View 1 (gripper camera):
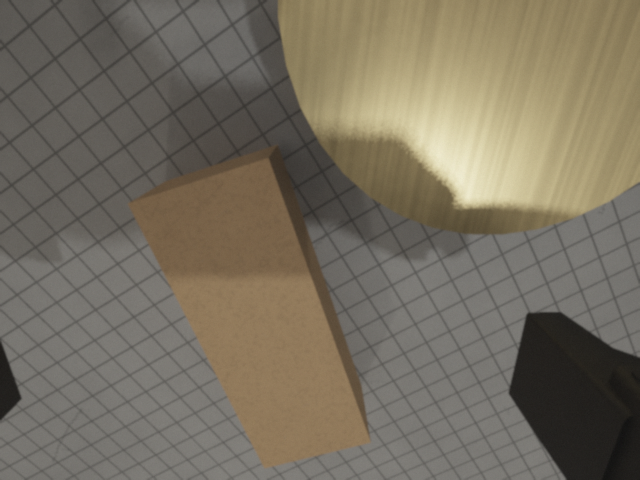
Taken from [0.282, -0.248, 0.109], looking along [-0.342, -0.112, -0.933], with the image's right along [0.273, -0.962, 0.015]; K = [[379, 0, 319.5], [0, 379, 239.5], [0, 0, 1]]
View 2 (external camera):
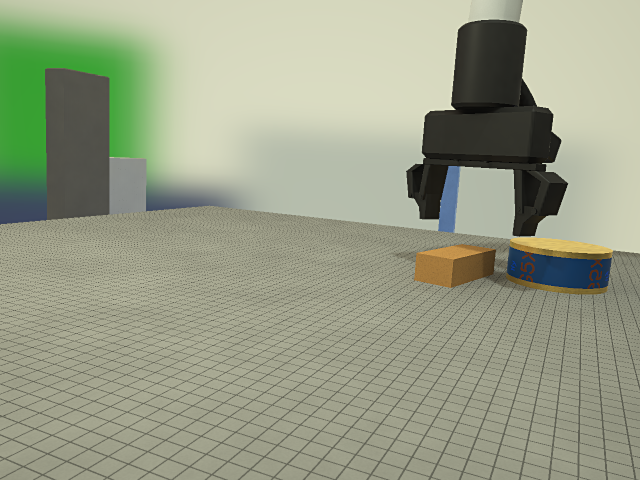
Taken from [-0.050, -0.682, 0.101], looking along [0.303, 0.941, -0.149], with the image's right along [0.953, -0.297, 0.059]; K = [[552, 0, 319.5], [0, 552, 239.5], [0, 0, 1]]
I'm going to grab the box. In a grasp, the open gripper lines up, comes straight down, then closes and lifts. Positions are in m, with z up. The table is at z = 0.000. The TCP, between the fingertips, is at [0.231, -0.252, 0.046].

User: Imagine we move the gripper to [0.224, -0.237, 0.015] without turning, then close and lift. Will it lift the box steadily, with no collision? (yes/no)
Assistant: yes

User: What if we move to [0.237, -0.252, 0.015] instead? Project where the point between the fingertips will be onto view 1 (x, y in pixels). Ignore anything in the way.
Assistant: [283, 265]

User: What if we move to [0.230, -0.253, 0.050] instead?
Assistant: [263, 372]

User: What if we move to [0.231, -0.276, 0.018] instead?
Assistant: [359, 309]

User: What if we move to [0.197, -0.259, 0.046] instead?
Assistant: [262, 478]

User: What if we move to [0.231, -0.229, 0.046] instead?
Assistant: [147, 332]

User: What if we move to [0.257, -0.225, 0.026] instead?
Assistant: [183, 177]
